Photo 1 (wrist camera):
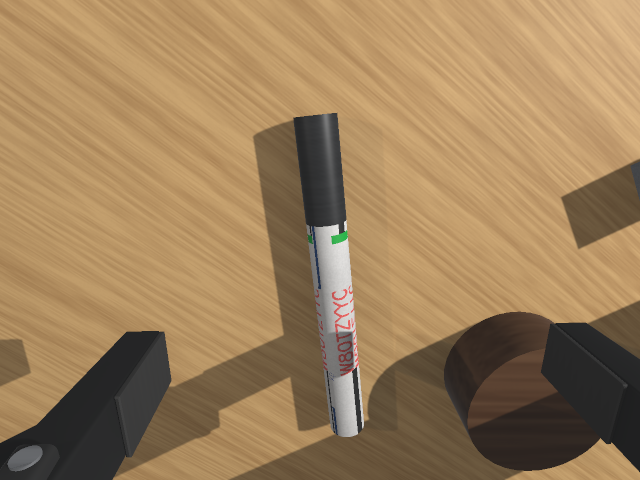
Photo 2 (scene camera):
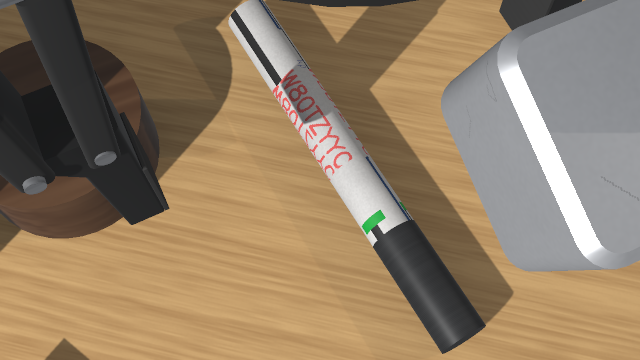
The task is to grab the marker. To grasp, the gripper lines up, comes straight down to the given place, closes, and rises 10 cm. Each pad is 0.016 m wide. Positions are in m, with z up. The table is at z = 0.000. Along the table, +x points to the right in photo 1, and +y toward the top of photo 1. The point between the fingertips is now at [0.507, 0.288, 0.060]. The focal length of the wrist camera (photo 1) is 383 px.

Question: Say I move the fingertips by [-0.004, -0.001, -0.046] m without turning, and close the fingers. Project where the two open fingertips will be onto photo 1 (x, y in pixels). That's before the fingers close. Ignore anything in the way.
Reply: [199, 289] and [468, 285]

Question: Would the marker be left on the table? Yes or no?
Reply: Yes
